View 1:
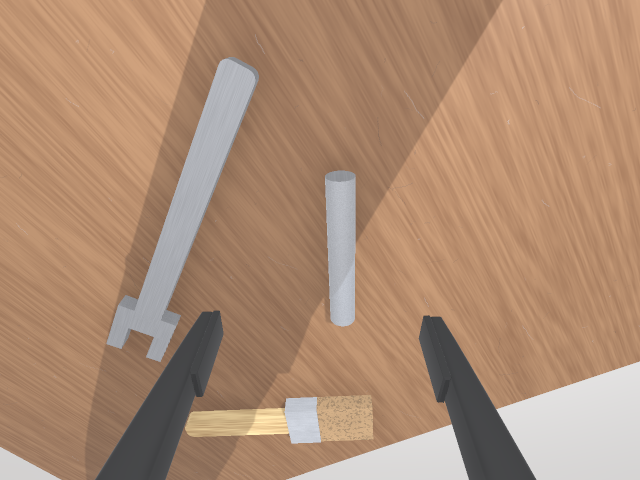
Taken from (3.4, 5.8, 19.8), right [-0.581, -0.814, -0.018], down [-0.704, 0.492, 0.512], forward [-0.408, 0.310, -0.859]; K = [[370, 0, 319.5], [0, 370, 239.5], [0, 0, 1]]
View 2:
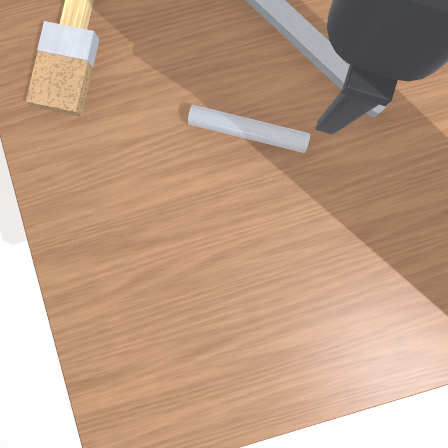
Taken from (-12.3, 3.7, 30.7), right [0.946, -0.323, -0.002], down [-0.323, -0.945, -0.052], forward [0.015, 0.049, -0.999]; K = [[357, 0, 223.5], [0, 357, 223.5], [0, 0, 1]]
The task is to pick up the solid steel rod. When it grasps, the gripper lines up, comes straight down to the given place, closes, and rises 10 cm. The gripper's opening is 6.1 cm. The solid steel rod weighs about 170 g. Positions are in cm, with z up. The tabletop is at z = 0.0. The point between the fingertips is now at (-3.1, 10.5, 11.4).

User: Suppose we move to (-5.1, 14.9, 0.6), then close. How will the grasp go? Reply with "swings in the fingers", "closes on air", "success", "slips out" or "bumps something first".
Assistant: bumps something first

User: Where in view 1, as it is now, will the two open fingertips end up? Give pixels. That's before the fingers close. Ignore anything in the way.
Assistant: (234, 248) and (333, 250)

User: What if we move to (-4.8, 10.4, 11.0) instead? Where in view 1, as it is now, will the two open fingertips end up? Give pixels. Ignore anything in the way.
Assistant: (262, 343) and (446, 347)

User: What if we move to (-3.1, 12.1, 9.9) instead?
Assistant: (200, 311) and (373, 315)

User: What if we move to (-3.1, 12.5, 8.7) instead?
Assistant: (201, 294) and (359, 297)
